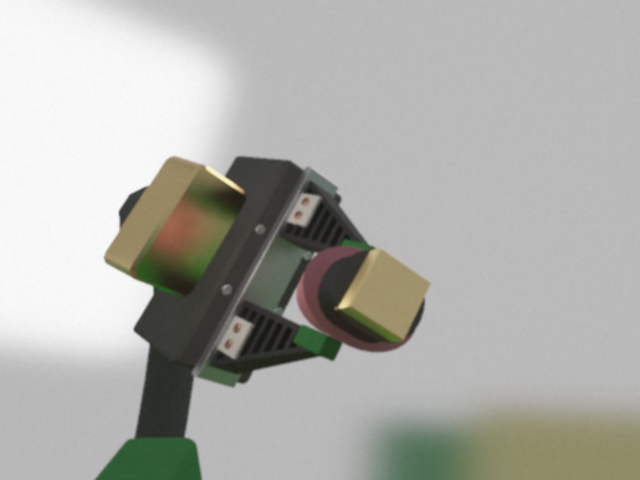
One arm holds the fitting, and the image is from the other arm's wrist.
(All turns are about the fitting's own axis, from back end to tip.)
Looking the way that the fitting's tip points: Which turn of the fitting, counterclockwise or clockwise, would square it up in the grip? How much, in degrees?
Clockwise, 6.5°

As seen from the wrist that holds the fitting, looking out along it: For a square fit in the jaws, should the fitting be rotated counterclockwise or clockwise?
Clockwise
